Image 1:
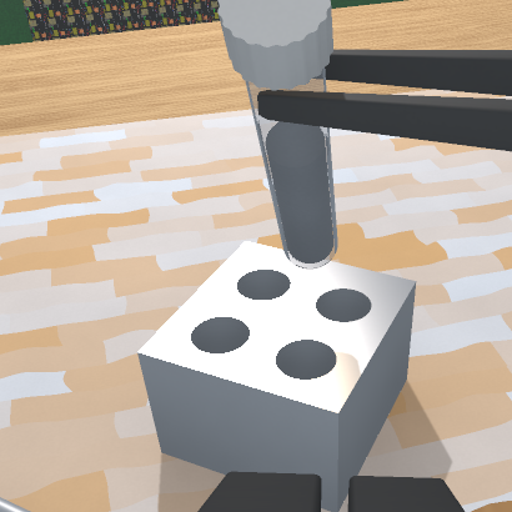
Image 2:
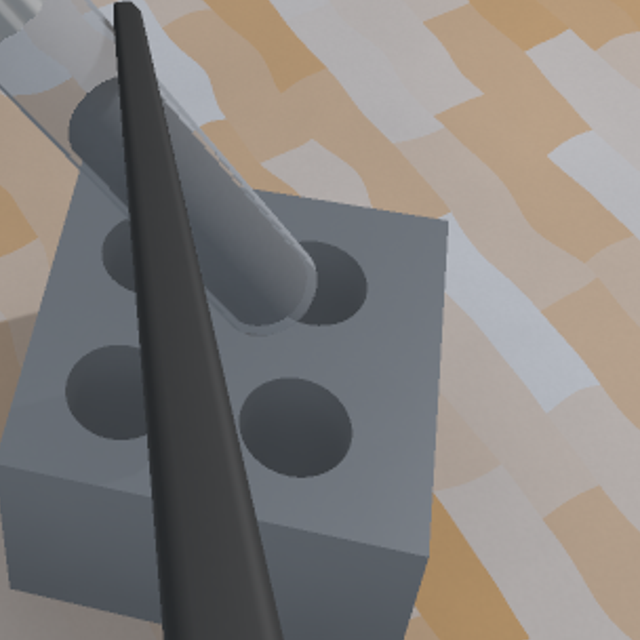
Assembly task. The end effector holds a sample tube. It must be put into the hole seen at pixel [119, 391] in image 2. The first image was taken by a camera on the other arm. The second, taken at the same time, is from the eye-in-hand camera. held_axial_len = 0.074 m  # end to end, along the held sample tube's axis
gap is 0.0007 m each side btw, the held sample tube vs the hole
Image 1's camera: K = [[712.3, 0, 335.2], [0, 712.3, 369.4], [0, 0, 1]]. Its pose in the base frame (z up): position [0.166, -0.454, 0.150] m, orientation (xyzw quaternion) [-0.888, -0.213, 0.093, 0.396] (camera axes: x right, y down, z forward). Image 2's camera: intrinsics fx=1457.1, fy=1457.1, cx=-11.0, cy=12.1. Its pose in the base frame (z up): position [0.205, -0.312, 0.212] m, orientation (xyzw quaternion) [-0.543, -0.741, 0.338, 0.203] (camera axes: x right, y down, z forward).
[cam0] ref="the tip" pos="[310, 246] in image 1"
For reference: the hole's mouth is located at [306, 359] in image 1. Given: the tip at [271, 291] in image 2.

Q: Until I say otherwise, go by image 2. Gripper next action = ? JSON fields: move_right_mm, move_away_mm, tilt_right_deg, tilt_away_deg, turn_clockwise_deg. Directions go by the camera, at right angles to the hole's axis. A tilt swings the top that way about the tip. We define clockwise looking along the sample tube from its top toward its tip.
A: {"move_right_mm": -19.0, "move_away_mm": -4.4, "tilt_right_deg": 29, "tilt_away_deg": 6, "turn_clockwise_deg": 0}
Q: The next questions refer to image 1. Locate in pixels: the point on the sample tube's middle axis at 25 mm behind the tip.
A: [302, 188]
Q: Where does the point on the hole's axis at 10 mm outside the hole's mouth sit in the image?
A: [305, 326]
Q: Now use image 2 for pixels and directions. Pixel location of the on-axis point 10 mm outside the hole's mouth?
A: [119, 349]
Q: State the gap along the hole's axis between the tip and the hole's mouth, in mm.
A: 19.4 mm
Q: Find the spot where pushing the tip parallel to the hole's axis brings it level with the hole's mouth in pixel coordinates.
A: [261, 375]
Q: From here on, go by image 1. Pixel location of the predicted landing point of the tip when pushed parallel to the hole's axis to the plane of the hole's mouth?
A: [312, 310]
